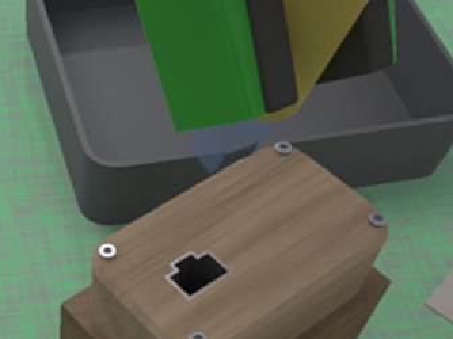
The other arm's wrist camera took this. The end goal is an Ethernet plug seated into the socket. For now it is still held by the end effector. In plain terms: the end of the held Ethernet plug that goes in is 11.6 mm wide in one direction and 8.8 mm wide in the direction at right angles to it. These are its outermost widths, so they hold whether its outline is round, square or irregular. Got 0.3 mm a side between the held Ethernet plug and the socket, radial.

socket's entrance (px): x=198, y=274
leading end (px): x=223, y=149
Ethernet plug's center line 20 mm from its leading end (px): x=271, y=61
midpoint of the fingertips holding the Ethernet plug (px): x=283, y=97
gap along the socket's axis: 38 mm
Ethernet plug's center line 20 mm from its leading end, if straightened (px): x=246, y=45
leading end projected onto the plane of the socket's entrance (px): x=193, y=285

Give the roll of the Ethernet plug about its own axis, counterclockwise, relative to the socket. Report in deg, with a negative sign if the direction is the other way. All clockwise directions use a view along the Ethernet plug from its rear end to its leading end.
-4.7

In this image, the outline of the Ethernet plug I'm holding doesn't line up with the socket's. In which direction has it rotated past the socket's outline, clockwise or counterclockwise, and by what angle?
Clockwise, 4.7°.

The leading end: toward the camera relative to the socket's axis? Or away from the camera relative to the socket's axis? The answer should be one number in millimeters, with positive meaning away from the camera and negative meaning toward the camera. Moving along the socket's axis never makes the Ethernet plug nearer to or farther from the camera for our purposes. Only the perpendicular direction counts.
-3

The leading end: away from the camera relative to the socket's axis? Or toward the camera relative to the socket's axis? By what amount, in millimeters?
3 mm toward

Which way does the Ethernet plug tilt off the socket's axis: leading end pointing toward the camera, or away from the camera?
away

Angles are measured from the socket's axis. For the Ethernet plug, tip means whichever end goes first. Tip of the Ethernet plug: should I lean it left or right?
Right.

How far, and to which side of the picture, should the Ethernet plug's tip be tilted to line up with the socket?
12.7° to the right
